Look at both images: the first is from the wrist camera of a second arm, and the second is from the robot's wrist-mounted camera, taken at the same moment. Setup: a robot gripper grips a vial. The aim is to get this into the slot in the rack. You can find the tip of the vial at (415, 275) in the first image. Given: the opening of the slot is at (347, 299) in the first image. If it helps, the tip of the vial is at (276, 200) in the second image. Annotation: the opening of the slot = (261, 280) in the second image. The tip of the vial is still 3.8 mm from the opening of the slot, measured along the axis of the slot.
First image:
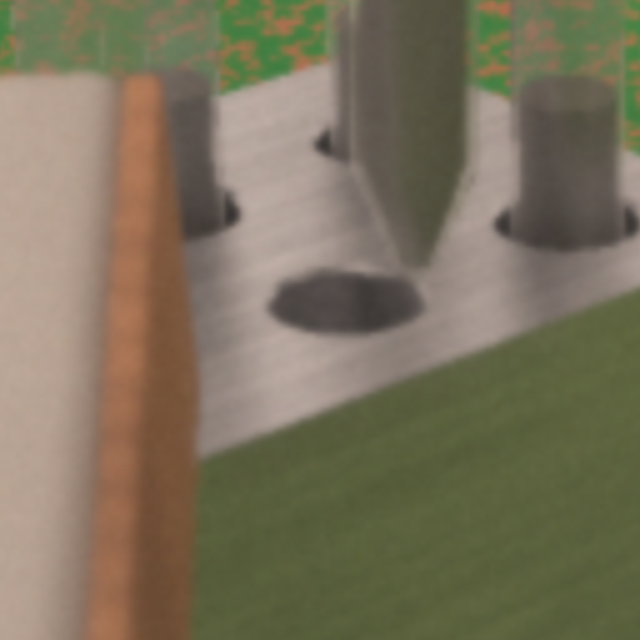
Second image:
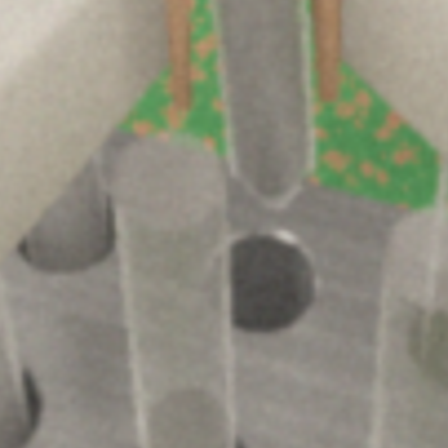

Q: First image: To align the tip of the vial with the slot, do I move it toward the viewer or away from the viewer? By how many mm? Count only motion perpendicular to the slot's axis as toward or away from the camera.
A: 5 mm away

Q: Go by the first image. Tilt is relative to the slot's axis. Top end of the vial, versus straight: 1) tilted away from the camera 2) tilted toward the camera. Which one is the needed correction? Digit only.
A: 2
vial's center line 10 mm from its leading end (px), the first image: (415, 133)
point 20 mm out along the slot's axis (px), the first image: (339, 22)
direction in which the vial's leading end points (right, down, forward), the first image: [-0.03, 0.93, 0.37]
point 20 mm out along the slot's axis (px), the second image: (260, 165)
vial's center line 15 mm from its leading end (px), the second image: (268, 114)
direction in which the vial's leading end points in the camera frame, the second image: [0.04, 0.70, 0.71]
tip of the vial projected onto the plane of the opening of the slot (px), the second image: (276, 221)
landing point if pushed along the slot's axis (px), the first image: (416, 327)

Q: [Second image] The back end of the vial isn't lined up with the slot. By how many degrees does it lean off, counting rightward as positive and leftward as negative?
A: -3°

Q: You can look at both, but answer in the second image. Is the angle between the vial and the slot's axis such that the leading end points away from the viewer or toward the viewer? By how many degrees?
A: 1° away
